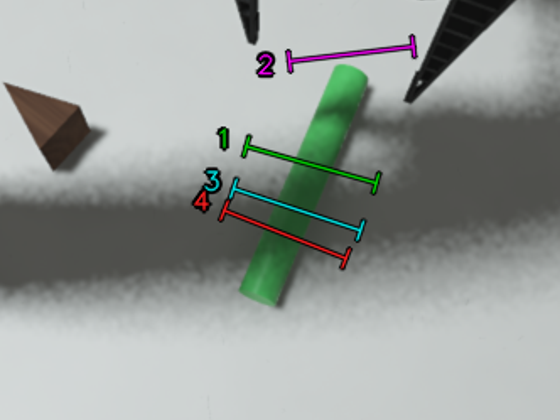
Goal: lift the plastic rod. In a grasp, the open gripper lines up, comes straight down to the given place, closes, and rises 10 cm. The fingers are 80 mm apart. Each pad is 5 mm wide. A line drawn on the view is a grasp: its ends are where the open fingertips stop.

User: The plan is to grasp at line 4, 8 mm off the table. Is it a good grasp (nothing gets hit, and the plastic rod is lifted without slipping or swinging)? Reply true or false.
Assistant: true
